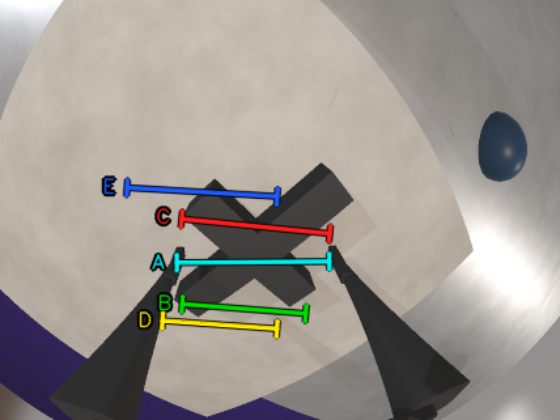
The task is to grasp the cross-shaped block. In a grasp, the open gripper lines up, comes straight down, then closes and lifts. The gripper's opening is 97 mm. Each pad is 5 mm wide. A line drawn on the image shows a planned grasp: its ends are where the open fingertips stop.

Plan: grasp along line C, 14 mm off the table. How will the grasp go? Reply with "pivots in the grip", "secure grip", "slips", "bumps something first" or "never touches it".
secure grip
